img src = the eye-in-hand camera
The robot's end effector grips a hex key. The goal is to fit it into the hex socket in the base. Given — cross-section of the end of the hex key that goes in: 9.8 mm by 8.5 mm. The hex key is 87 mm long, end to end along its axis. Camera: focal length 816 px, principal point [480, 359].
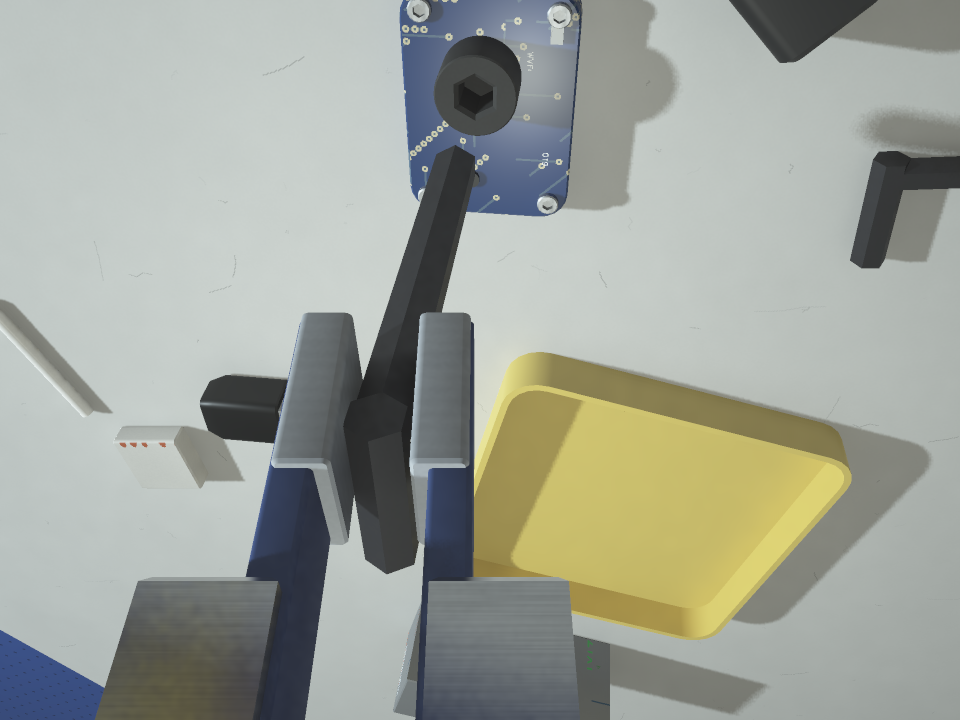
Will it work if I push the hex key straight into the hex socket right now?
Yes. It's lined up and straight, so slide it straight in.
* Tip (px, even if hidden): [456, 163]
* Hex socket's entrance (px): [475, 97]
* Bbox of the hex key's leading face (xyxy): [439, 147, 472, 179]
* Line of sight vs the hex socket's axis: 26 degrees
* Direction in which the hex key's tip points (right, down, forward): [0.12, -0.67, 0.73]
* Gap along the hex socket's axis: 33.6 mm
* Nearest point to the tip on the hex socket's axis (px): [456, 163]
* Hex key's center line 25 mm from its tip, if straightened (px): [438, 226]
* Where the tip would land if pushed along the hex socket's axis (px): [475, 97]
